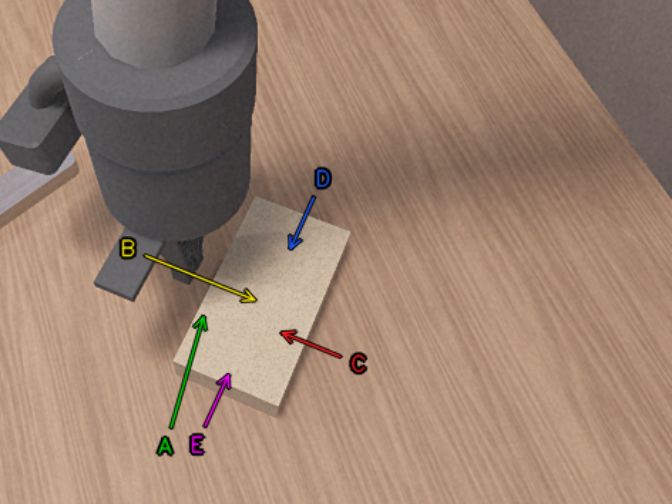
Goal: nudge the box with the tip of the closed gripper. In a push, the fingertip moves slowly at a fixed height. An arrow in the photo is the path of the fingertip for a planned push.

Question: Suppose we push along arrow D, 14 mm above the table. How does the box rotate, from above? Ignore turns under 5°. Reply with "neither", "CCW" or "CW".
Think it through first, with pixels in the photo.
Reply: The push goes from [313, 196] to [290, 248].
In the photo, it goes mostly down.
The center of mass is at [265, 301].
The push's line passes through the center of mass.
Pushing down, through the center of mass, slides it with almost no turn.
Answer: neither
